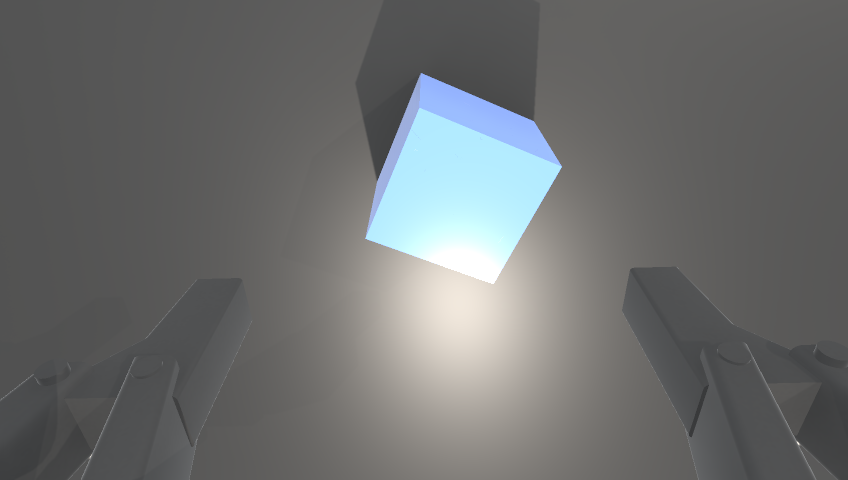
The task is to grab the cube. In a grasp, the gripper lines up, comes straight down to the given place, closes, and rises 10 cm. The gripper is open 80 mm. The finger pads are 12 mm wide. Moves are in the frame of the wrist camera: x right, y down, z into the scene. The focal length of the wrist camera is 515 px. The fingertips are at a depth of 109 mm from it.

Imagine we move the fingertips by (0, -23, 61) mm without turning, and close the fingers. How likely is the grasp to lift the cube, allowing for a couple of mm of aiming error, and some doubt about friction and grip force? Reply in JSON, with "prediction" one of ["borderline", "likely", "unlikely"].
{"prediction": "borderline"}

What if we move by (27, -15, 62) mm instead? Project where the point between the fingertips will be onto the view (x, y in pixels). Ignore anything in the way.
(514, 231)

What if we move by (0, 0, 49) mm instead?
(431, 278)

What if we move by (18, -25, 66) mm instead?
(483, 200)

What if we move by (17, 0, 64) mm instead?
(481, 275)
